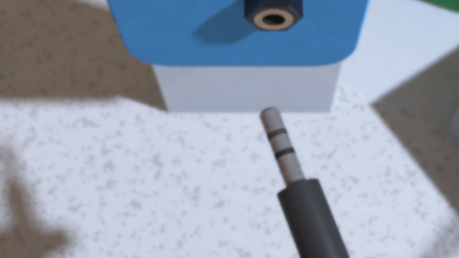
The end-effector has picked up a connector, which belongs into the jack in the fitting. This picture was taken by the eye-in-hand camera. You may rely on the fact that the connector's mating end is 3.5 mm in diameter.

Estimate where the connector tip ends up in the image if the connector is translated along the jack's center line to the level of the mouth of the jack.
(267, 28)
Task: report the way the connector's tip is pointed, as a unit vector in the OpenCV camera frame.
[-0.34, -0.88, 0.34]
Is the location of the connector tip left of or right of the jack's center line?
left
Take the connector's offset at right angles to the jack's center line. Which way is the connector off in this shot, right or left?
It's off to the left.
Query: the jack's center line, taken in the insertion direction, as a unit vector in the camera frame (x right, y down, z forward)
[0.00, -0.92, 0.39]
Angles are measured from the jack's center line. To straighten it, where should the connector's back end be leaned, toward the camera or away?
It should be leaned toward the camera.
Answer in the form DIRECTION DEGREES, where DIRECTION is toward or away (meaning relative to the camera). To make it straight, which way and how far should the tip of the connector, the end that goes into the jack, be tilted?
away 2
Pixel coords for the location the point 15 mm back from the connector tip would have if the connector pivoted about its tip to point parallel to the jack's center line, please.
(268, 198)
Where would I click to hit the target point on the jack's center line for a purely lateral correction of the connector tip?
(274, 103)
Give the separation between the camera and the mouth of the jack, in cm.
11.7 cm
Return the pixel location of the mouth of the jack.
(273, 19)
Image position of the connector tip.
(267, 110)
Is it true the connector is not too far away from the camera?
No
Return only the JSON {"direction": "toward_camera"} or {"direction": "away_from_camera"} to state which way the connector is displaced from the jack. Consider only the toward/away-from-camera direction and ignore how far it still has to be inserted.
{"direction": "away_from_camera"}
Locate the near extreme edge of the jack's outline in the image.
(273, 13)
